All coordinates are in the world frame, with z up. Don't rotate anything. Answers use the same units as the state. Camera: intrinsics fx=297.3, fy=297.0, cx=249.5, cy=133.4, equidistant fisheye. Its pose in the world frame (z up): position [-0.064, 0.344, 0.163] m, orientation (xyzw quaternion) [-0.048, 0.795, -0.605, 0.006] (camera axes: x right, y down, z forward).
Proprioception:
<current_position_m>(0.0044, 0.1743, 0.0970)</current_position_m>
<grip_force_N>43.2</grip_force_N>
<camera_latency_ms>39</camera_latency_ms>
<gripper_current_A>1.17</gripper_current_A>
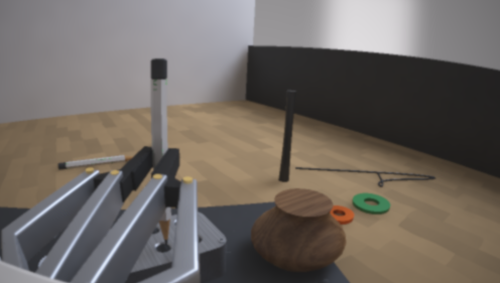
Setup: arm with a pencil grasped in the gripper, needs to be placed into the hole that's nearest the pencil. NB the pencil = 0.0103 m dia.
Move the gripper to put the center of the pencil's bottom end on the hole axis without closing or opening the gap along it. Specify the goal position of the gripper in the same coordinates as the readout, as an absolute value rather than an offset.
(0.0075, 0.1737, 0.0970)

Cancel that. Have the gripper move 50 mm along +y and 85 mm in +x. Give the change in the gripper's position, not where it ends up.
(0.0850, 0.0500, 0.0000)
